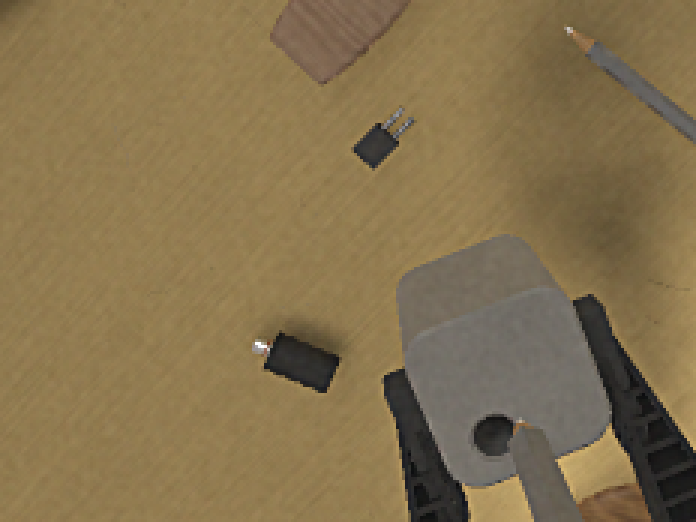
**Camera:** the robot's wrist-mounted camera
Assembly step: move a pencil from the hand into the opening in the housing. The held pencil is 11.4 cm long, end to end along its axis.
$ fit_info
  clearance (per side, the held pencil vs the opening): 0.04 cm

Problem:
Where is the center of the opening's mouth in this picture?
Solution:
(495, 437)
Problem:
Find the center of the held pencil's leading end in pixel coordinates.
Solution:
(519, 421)
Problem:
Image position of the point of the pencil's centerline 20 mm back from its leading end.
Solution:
(535, 463)
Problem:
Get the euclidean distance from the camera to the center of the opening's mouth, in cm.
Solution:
21.0 cm
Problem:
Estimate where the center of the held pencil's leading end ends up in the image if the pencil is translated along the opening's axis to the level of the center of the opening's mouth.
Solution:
(513, 405)
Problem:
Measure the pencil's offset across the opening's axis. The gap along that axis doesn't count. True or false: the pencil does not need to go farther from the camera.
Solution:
False
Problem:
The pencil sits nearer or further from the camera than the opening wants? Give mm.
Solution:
Nearer, 5 mm.
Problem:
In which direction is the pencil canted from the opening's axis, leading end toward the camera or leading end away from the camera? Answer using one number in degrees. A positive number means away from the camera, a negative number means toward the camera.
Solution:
0
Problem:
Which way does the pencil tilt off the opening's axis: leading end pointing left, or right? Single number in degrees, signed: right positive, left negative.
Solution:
0
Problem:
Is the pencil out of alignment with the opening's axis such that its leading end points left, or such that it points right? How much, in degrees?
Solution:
0°
